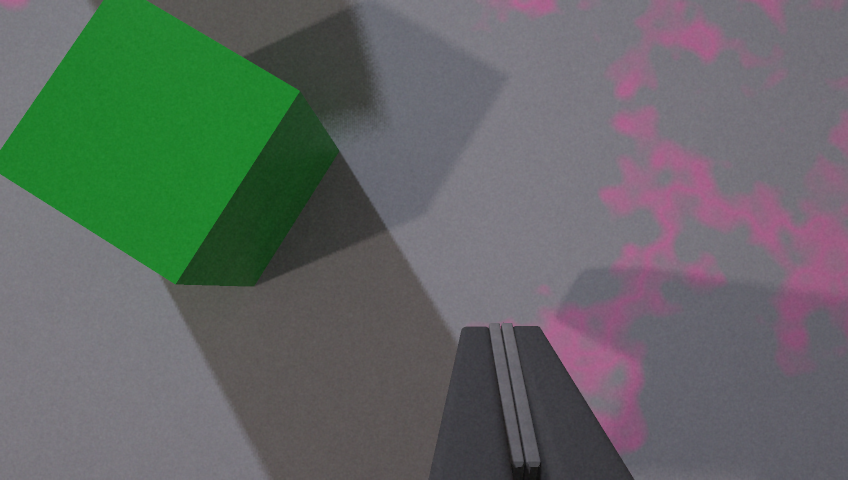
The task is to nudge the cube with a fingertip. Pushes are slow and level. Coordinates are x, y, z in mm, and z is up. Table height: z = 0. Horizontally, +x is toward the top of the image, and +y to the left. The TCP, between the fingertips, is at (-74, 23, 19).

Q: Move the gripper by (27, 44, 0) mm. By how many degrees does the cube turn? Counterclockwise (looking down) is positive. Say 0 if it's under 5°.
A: 0

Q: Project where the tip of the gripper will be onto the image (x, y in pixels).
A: (221, 174)

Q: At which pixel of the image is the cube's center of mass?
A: (195, 157)

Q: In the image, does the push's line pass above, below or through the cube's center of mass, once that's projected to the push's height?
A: Through it
